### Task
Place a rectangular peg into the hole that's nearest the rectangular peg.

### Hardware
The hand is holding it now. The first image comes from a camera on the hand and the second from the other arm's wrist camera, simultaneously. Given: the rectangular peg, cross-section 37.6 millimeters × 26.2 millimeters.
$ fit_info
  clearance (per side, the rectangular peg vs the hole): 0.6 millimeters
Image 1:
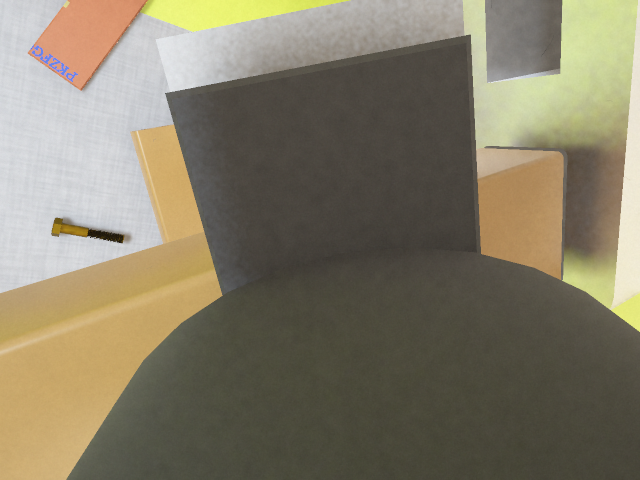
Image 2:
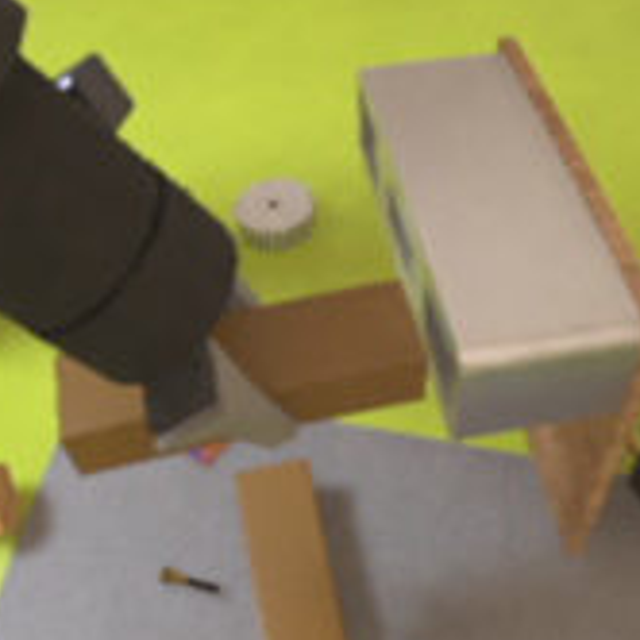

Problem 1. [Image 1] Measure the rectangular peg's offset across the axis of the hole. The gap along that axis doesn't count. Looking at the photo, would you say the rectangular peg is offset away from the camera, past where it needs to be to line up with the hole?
No
